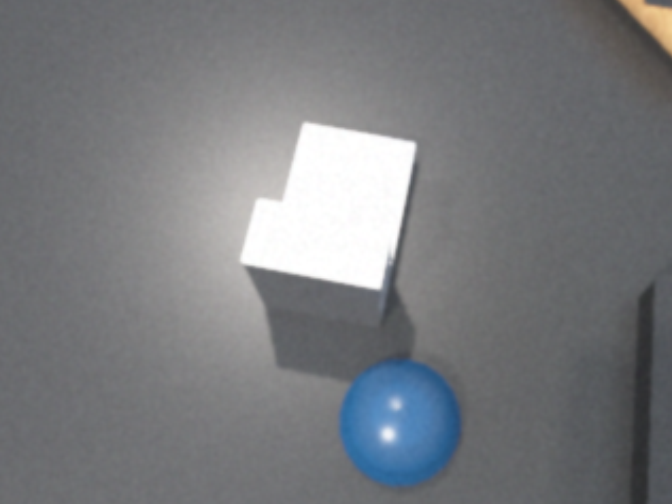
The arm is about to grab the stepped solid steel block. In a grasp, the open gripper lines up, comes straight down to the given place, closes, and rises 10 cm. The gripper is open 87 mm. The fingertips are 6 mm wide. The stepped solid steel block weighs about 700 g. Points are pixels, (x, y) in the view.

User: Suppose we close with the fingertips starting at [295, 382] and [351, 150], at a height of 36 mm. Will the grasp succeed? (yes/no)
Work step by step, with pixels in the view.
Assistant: Way in: clear.
The fingers overlap it by 22 mm from their tips.
Width at the pads: 21 mm
Once gripped, the pads press on it head-on.
Weight: about 700 g
Center of mass: [331, 242], 12 mm horizontally from the middle of where it's gripped
The pads can hold that.
Answer: yes
